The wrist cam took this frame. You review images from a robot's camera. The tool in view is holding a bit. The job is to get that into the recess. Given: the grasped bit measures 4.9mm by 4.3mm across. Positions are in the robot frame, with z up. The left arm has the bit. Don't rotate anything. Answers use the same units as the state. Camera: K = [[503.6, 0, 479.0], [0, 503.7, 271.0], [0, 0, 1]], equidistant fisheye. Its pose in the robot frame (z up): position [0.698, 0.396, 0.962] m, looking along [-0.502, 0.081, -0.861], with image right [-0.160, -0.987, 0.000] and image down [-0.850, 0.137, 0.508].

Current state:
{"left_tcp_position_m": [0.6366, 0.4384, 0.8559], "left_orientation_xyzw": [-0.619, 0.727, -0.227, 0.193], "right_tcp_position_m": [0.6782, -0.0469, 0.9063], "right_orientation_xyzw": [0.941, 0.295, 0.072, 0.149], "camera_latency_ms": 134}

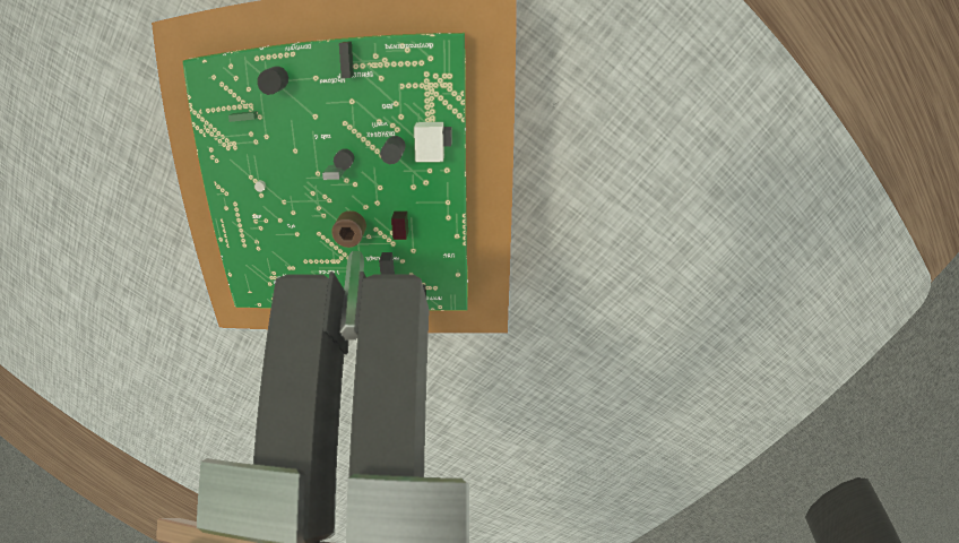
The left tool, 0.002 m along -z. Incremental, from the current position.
[0.0000, 0.0000, -0.0020]
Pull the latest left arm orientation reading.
[-0.619, 0.727, -0.227, 0.193]
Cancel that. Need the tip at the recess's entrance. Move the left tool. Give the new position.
[0.6401, 0.4428, 0.8461]
